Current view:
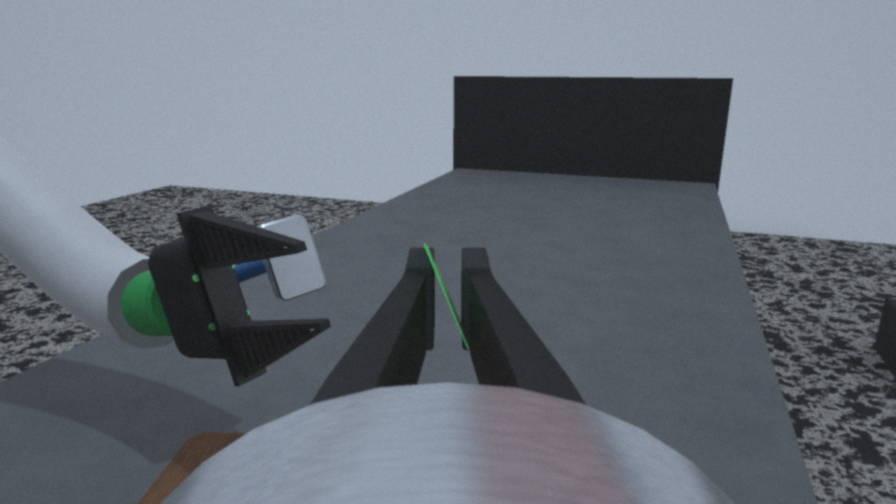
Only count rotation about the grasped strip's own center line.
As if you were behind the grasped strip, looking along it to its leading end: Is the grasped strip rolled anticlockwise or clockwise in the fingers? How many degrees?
anticlockwise, 22.8°
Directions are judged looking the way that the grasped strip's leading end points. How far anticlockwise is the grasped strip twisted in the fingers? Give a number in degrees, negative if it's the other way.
22.8
